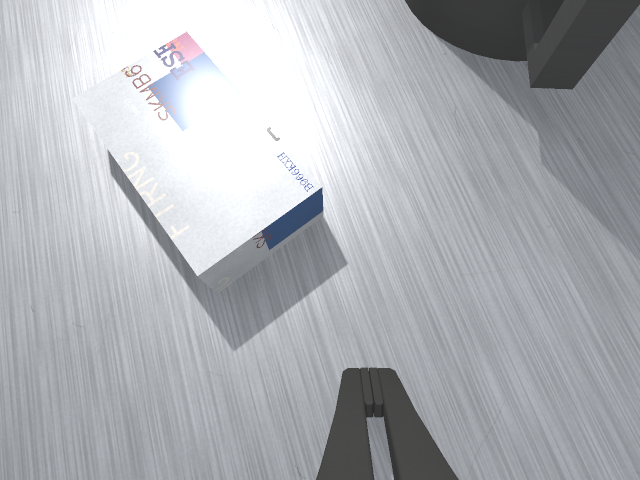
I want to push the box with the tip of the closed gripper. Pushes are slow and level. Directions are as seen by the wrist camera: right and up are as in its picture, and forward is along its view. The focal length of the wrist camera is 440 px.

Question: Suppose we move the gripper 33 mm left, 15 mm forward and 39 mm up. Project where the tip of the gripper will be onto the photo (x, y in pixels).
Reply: (252, 224)

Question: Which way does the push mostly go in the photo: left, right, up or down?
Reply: up

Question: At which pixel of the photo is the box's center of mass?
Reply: (201, 159)

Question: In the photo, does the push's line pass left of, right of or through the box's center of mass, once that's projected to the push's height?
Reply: Through it

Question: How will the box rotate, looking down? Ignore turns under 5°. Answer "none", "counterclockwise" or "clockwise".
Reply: none
